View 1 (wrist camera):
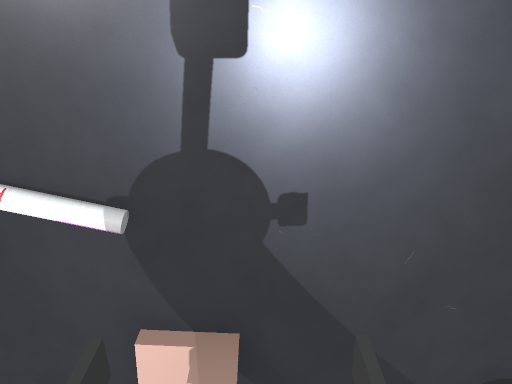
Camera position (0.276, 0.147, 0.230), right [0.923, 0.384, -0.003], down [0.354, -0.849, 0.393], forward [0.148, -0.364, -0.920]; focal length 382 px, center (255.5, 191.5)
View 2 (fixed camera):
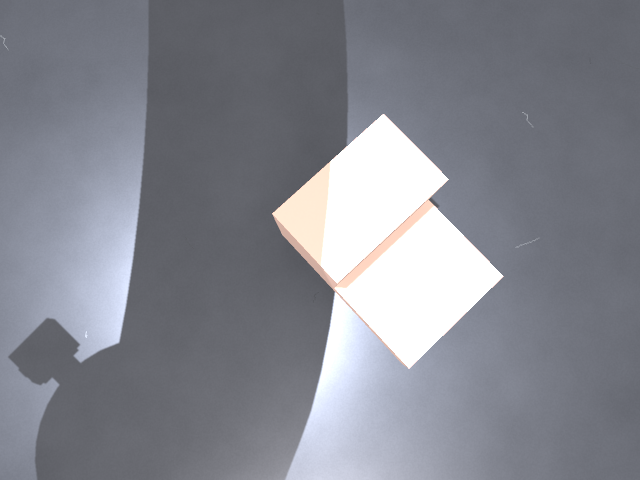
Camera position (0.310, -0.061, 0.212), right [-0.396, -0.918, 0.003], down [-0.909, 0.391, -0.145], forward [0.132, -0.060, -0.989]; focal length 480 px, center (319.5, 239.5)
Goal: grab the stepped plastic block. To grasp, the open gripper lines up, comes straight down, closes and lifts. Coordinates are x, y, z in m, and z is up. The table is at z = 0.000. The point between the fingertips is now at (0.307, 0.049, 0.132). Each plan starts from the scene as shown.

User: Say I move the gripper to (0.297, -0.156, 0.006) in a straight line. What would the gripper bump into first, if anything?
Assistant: The stepped plastic block

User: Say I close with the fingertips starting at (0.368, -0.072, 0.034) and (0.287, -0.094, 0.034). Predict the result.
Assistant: It's held firmly, and lifts cleanly.

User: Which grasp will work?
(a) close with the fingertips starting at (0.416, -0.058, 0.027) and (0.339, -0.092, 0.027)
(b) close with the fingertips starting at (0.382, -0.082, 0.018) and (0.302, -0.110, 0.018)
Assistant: (b)

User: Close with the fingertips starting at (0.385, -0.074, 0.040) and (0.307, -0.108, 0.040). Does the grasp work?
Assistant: Yes.

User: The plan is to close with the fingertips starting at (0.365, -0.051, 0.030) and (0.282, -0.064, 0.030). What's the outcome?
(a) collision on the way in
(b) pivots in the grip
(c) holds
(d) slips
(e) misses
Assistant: d

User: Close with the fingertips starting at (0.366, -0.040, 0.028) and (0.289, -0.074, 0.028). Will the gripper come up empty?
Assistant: Yes.

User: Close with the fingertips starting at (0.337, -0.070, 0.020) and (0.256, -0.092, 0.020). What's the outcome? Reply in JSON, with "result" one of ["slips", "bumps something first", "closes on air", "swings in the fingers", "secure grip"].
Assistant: {"result": "bumps something first"}
